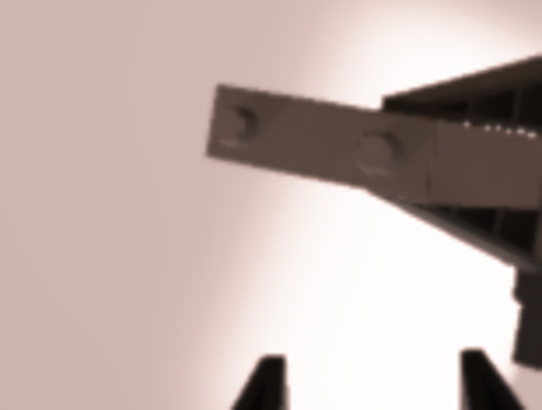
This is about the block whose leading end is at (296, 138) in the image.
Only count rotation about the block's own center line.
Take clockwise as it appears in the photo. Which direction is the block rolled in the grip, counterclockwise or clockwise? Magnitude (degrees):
0.0°

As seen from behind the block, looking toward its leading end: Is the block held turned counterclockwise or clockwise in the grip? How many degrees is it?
0.0°
